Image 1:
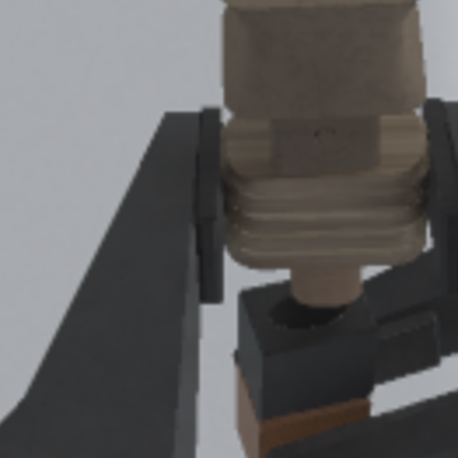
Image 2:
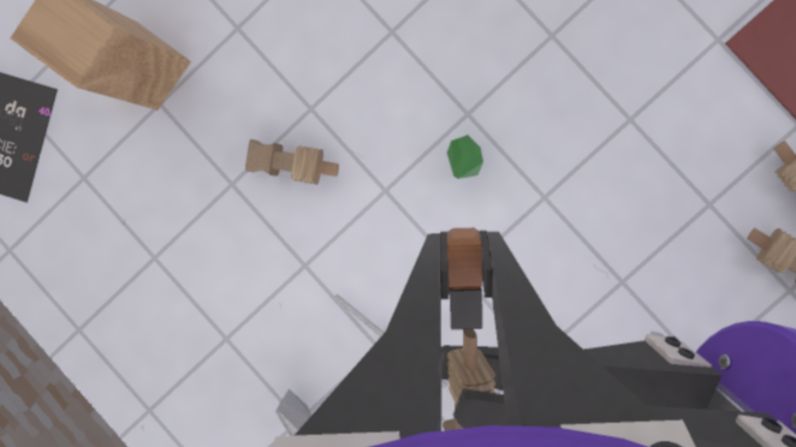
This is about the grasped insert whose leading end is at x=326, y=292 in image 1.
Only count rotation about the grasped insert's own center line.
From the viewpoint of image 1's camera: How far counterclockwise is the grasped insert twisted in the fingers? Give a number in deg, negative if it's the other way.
0.0

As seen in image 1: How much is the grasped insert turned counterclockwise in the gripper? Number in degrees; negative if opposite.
0.0

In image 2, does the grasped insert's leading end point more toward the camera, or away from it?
toward

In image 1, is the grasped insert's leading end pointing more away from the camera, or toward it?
away
